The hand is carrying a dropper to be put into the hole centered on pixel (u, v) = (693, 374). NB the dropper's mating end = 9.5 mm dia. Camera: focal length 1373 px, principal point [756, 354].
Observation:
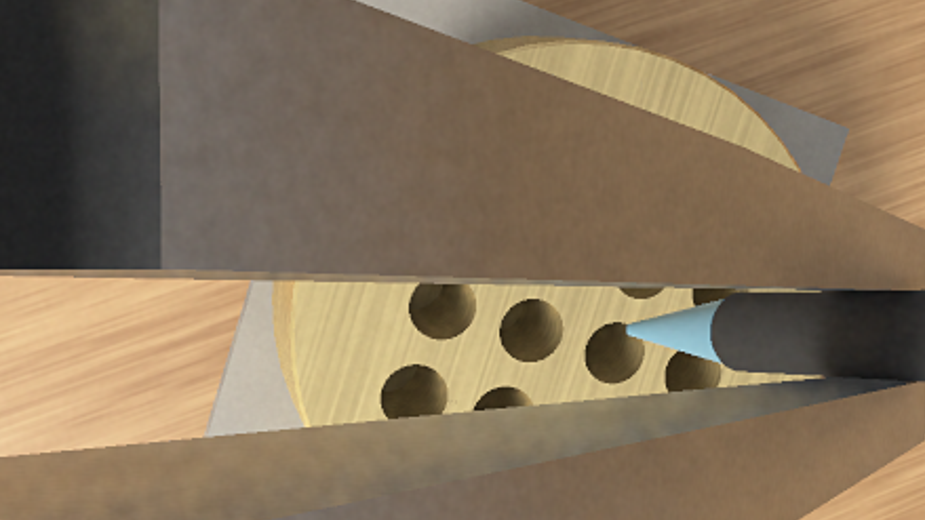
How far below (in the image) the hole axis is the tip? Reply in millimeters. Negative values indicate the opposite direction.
-17

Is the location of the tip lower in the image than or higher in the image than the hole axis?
Higher

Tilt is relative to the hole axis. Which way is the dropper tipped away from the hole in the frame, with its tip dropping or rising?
dropping

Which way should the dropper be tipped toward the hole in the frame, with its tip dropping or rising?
rising

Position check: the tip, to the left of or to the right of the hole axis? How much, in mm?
22 mm left

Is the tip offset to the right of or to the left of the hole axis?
Left
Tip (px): [631, 329]
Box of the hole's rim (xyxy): [664, 344, 721, 403]
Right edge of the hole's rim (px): [721, 370]
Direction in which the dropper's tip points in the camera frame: [-0.66, -0.03, 0.75]
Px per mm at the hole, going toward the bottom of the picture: 5.5
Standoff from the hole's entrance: 29 mm
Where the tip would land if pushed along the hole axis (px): [571, 291]
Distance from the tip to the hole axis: 27 mm
